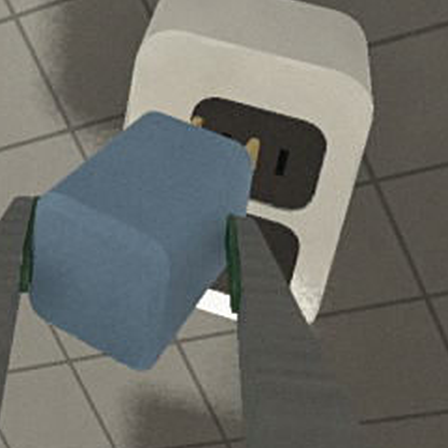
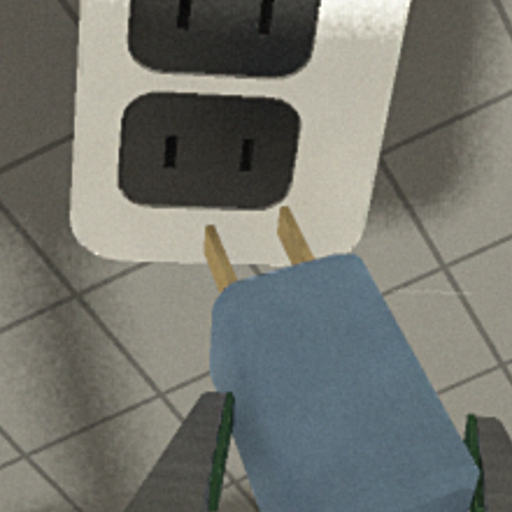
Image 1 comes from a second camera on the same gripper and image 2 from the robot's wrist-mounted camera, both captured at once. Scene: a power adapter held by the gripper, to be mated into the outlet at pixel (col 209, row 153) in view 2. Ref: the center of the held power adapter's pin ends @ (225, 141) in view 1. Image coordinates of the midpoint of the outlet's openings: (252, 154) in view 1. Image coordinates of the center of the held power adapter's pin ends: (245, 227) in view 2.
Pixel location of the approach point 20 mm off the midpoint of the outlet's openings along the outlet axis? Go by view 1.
(244, 217)
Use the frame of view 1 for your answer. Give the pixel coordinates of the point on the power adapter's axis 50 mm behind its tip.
(104, 269)
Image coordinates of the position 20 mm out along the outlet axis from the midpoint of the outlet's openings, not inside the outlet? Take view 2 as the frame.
(211, 235)
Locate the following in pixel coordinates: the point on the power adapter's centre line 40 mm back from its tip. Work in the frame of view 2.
(345, 446)
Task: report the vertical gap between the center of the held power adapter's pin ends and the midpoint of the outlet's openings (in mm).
9 mm
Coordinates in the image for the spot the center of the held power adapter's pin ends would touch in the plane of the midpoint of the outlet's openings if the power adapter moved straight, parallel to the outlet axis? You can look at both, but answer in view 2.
(242, 192)
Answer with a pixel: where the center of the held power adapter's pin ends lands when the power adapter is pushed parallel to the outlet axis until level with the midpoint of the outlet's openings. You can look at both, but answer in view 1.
(230, 116)
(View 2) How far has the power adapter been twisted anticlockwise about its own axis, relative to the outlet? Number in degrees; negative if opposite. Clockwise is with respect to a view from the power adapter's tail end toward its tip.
5
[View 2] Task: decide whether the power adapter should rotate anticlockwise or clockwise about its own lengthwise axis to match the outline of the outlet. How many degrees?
clockwise, 5°
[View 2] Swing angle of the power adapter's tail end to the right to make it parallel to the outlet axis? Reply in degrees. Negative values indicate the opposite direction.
-16
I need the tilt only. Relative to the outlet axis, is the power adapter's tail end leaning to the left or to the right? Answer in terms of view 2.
right
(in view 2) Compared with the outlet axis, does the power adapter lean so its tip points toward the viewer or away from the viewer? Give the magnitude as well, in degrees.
toward, 9°
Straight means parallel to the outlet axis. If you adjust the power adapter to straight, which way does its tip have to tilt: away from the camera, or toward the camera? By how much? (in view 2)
Away from the camera, 9 degrees
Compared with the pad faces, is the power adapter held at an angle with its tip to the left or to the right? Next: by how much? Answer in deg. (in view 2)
left, 27°
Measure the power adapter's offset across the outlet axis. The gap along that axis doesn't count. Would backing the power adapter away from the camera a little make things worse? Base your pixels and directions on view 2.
Yes
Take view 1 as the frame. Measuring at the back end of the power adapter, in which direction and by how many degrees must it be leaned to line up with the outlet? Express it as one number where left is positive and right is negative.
-17°
